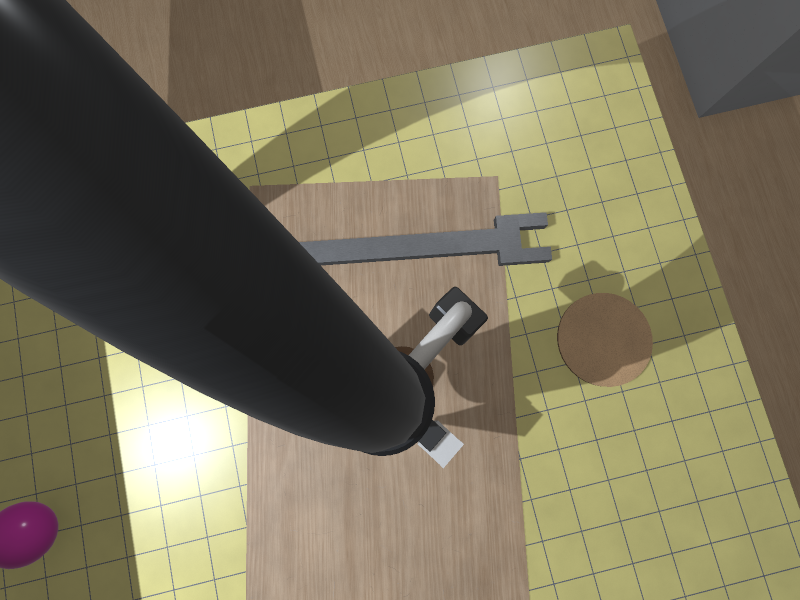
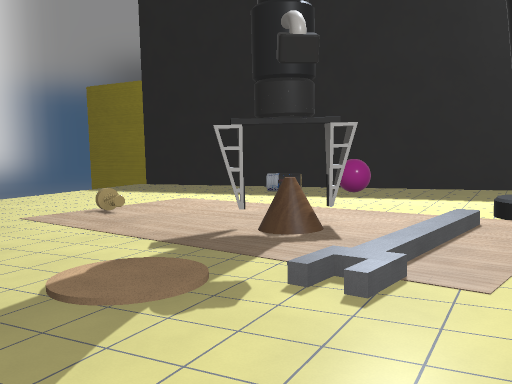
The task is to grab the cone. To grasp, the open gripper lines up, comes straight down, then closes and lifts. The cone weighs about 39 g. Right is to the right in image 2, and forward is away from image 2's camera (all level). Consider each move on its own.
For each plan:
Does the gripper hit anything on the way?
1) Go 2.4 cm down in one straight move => Yes
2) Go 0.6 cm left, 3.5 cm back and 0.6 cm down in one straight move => No
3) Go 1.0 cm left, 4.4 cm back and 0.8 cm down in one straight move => No
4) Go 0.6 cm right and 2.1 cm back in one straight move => No
